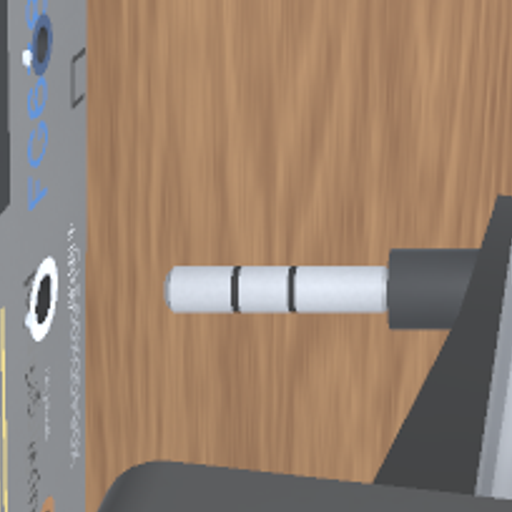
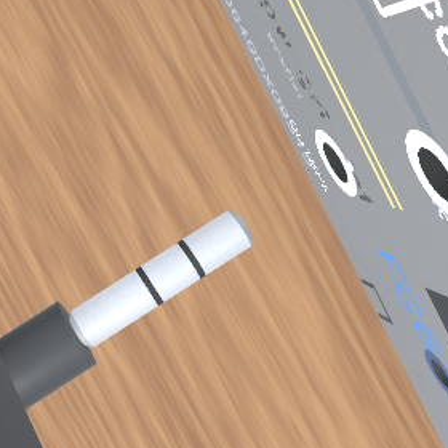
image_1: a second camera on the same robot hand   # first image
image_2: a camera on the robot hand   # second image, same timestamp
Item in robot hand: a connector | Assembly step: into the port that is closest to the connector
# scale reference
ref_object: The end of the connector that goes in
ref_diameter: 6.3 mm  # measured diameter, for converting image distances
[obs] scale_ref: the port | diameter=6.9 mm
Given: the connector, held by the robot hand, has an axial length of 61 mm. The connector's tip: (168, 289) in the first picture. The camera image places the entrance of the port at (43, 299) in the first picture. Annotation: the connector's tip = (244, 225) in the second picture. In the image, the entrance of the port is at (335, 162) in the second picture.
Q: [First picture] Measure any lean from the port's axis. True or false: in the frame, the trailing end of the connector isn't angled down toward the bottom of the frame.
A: True
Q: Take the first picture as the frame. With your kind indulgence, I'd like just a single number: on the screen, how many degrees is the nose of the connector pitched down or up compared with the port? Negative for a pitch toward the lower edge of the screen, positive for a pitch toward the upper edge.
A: -5°
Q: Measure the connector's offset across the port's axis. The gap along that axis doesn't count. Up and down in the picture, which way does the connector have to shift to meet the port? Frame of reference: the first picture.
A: Down
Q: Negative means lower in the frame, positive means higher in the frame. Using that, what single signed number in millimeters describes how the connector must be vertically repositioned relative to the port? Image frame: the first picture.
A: -2.9 mm
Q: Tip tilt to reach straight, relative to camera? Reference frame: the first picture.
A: 3° toward the camera.
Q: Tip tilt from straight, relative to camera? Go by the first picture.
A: 3° away from the camera.
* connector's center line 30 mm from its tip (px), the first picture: (391, 289)
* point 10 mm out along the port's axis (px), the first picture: (119, 306)
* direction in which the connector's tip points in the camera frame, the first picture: [-1.00, 0.00, -0.02]
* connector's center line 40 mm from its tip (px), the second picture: (21, 368)
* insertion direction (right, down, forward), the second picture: [0.89, -0.45, 0.00]
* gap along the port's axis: 16.2 mm
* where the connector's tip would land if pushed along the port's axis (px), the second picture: (339, 177)
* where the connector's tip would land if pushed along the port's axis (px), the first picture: (46, 277)
